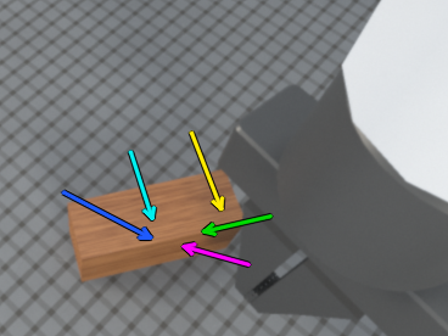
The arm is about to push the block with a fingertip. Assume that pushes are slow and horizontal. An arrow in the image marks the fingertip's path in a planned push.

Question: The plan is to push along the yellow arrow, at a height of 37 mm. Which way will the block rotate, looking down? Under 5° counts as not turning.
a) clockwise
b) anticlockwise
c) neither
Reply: a
